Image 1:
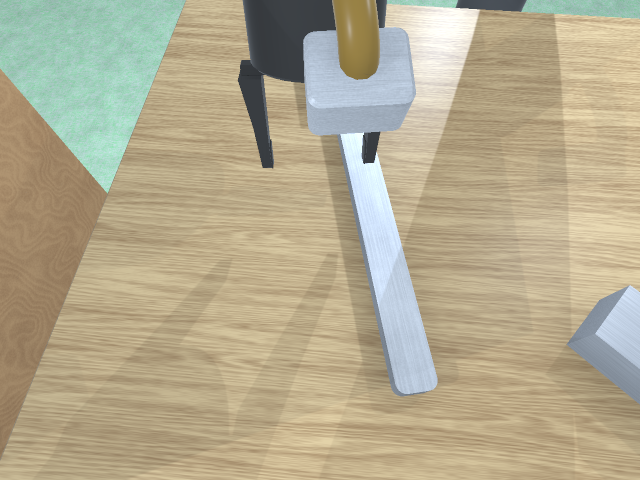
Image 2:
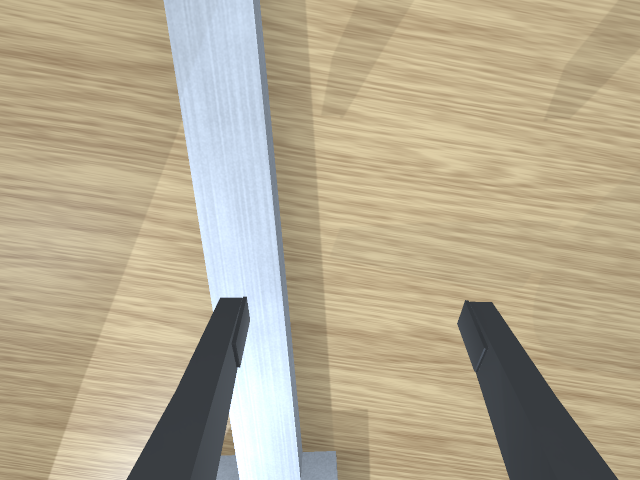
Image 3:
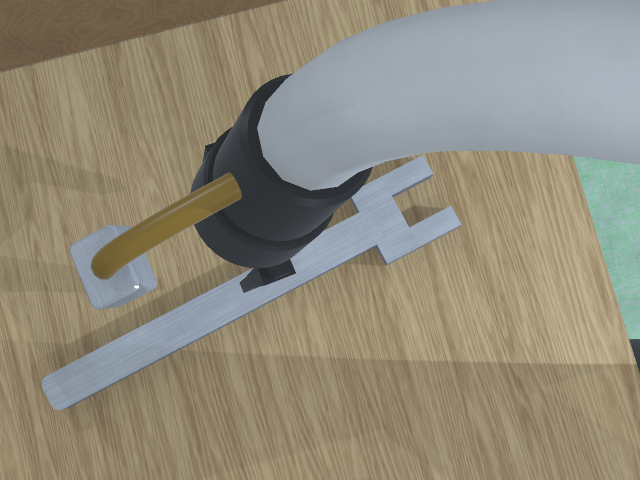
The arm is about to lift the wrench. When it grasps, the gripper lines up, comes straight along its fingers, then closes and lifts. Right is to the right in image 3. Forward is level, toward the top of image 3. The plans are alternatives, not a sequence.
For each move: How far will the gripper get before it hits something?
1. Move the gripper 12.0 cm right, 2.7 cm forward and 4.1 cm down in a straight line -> About 5.7 cm
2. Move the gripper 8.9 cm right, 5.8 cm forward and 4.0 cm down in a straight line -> About 4.9 cm
